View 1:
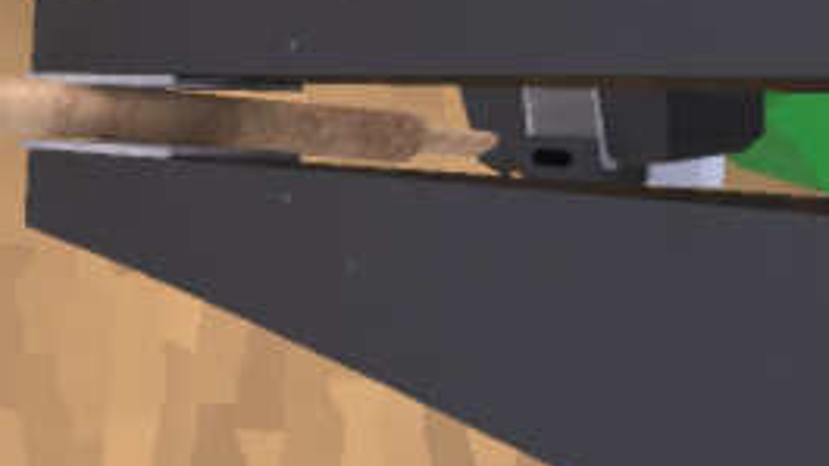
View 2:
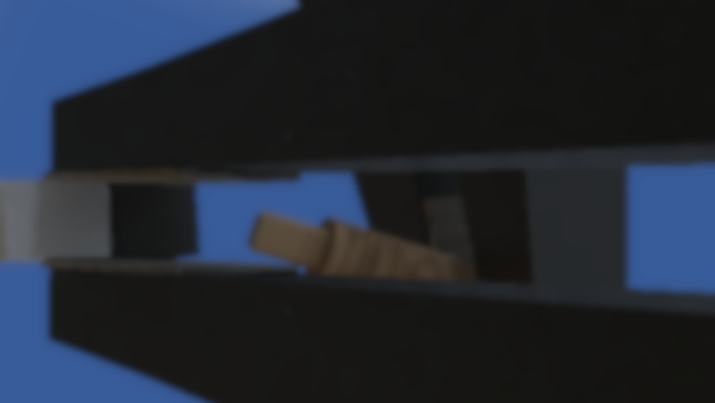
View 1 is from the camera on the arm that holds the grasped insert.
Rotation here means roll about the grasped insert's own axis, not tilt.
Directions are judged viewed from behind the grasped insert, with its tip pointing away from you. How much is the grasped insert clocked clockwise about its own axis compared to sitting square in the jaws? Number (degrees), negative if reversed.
-20
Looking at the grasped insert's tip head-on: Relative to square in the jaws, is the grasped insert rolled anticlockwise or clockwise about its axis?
clockwise
